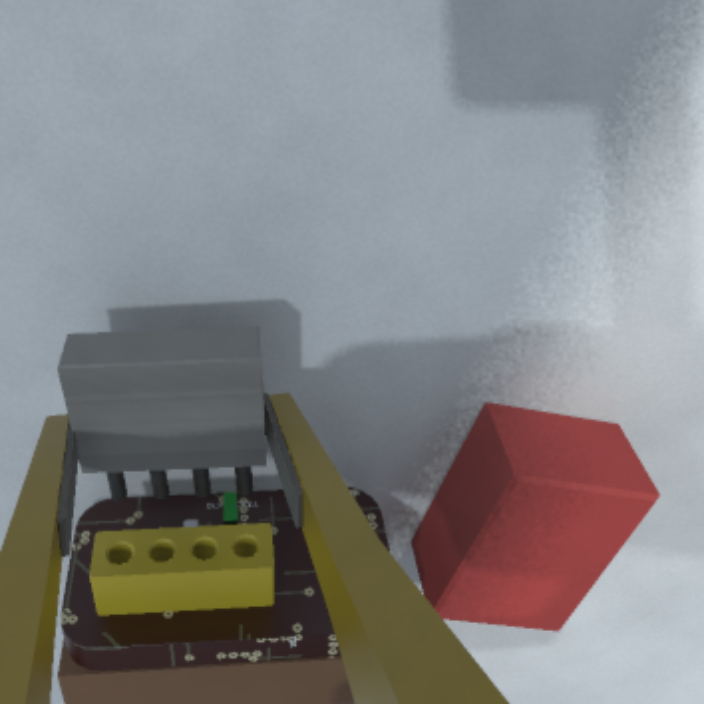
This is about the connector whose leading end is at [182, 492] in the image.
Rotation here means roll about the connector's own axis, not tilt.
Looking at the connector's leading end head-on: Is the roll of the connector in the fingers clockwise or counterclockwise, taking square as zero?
Counterclockwise
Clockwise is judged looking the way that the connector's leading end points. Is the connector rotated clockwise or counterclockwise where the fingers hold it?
Clockwise
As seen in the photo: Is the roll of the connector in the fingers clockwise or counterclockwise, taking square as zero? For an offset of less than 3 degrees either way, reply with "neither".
Clockwise
